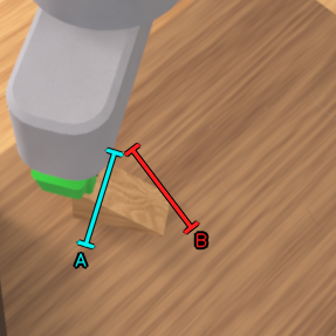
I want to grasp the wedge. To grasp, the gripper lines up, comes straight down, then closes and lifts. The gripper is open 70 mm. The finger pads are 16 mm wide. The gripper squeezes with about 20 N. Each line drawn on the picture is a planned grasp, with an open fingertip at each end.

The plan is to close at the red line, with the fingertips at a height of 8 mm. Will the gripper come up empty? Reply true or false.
true
